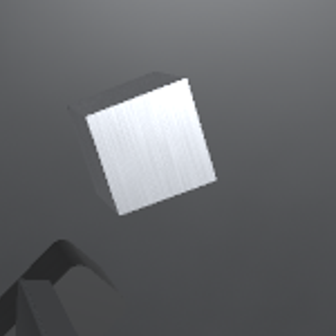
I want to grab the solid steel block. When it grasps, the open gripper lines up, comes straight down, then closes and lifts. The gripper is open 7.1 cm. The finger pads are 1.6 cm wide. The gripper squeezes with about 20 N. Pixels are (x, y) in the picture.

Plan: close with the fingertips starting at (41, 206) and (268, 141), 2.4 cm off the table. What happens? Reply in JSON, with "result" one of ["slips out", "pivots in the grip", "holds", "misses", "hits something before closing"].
{"result": "misses"}
